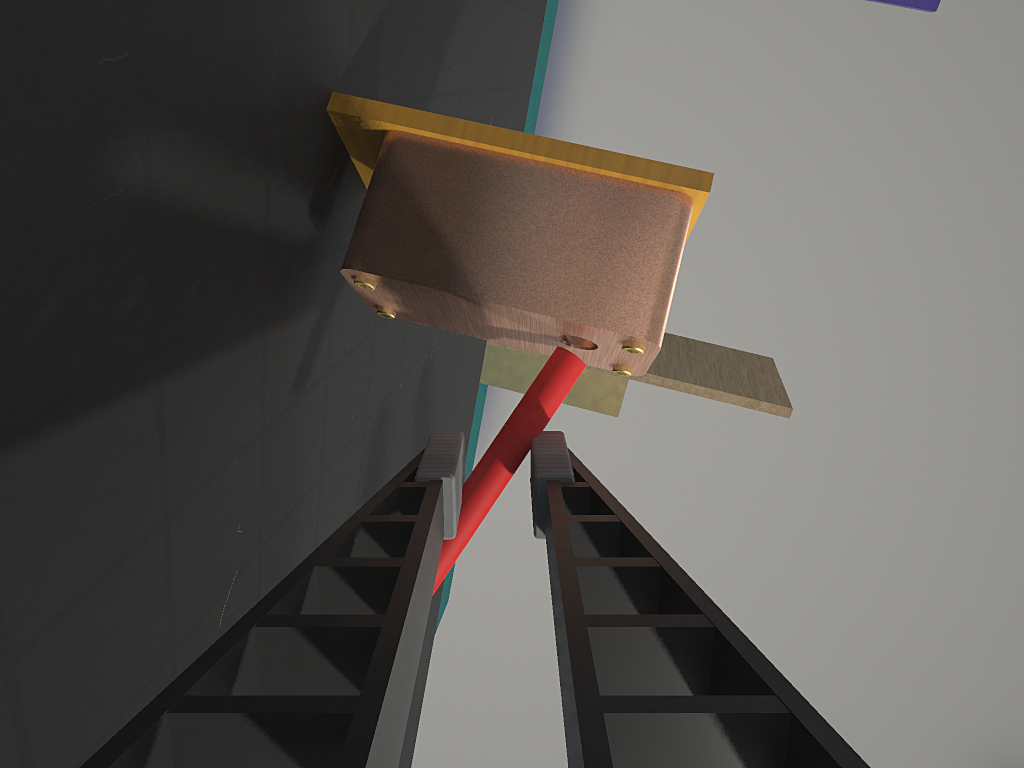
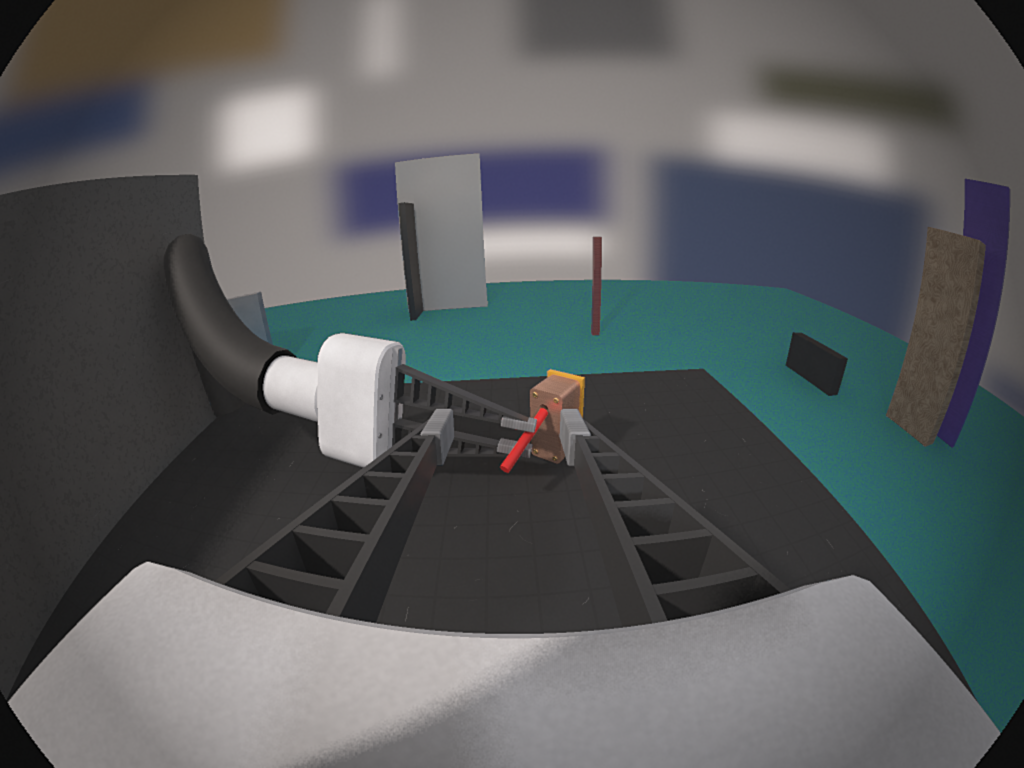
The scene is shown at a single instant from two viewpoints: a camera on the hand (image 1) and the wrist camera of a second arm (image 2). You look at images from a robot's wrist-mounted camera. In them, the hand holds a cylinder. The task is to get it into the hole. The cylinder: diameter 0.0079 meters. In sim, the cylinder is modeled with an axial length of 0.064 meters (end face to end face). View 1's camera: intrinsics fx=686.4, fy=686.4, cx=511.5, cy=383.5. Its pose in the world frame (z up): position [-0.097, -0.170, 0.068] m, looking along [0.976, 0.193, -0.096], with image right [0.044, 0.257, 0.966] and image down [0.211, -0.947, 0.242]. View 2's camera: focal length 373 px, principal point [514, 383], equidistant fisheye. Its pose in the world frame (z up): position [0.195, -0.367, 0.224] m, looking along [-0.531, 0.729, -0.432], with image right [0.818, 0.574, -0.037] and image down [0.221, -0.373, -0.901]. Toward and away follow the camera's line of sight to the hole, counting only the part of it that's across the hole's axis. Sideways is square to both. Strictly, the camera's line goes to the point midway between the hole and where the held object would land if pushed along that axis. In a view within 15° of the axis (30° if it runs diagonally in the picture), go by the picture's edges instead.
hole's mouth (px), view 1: [577, 342]
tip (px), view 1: [571, 356]
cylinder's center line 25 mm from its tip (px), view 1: [509, 448]
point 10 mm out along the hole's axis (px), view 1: [566, 385]
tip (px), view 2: [544, 411]
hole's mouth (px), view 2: [543, 409]
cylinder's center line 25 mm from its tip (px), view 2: [529, 433]
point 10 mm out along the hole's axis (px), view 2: [537, 414]
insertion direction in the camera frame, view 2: [0.57, -0.37, 0.73]
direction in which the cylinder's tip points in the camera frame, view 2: [0.51, -0.65, 0.56]
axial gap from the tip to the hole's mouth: 3 mm
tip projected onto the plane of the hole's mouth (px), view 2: [545, 410]
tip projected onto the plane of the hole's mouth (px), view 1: [574, 344]

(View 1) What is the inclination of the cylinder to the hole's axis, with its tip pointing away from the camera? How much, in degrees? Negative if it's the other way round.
-2

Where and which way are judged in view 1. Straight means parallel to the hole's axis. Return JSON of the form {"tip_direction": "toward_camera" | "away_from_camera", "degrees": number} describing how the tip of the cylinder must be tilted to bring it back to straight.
{"tip_direction": "away_from_camera", "degrees": 2}

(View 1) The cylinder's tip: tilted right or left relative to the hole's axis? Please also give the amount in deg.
19 deg right

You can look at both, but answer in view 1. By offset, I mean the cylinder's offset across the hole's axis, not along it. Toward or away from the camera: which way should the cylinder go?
Toward the camera

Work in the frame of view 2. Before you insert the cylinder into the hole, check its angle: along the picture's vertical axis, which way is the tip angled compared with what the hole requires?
Up

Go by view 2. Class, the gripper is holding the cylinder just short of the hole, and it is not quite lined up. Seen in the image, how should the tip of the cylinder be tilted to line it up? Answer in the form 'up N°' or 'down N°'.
down 14°
